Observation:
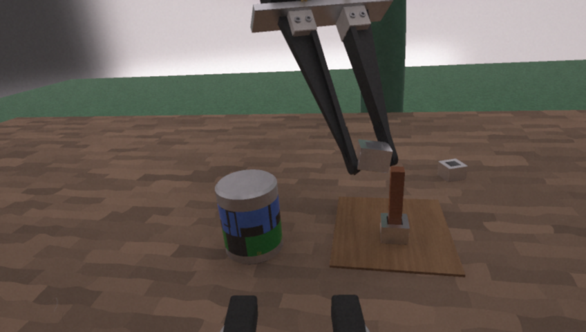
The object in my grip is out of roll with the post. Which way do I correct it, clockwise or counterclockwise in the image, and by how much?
Clockwise, by 6°.

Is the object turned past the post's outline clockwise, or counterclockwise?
counterclockwise

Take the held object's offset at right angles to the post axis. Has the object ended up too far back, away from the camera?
No

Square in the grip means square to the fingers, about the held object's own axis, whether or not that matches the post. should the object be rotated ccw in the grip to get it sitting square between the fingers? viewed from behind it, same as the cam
yes

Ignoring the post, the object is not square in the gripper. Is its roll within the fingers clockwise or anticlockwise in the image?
Clockwise

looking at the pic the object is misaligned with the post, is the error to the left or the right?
to the left

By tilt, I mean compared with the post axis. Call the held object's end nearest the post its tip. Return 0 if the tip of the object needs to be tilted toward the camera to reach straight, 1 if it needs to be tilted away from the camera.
1

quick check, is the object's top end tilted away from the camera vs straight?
yes

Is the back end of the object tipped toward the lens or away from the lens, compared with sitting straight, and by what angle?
Away from the lens, 6°

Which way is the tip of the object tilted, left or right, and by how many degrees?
Left, 8 degrees

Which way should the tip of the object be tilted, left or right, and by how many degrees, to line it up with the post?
Right, 8 degrees

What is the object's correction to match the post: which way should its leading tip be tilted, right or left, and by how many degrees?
Right, 8 degrees
